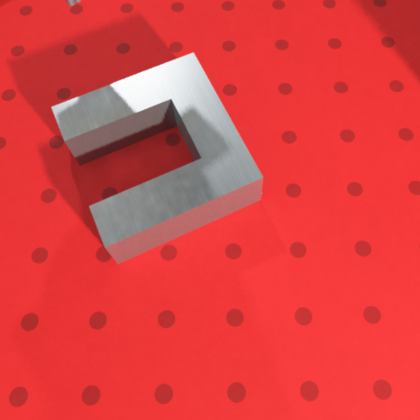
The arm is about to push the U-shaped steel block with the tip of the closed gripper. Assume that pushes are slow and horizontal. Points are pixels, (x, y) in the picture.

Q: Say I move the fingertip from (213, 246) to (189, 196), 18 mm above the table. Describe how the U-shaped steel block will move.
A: It slides along with almost no turn.
